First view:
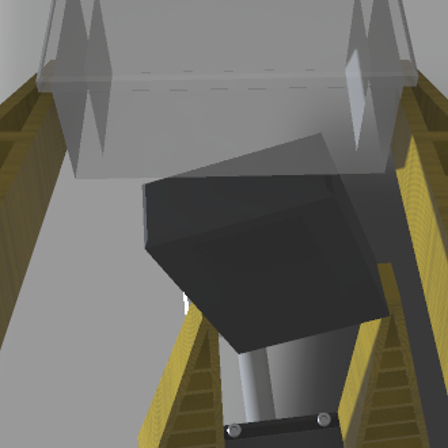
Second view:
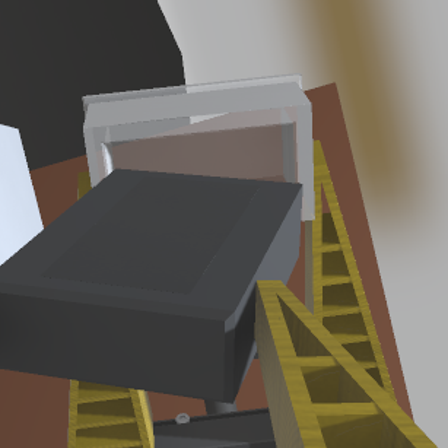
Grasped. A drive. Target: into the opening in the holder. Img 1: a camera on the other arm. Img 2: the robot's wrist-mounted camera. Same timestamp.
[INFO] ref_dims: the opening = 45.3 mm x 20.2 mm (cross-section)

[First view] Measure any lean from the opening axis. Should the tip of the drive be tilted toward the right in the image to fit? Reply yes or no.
yes
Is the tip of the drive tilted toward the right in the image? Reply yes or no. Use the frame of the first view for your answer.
no
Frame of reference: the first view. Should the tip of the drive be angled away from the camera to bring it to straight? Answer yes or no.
yes
